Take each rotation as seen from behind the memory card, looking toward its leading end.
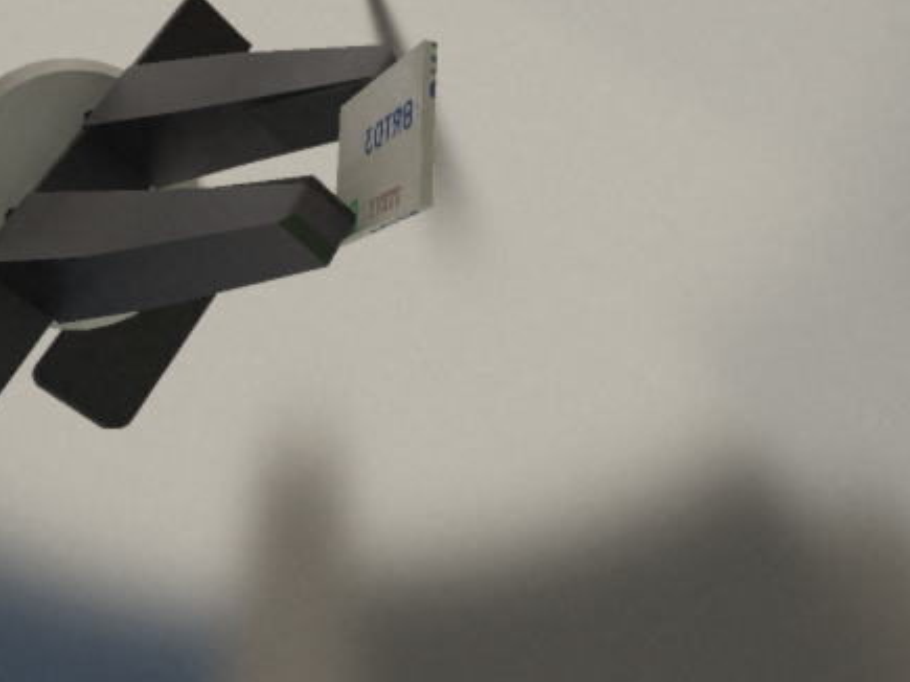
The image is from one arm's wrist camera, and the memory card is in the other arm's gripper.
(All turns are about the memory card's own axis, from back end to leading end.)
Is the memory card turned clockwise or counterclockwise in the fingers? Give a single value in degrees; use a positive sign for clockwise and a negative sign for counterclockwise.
28

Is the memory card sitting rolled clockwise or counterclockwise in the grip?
clockwise
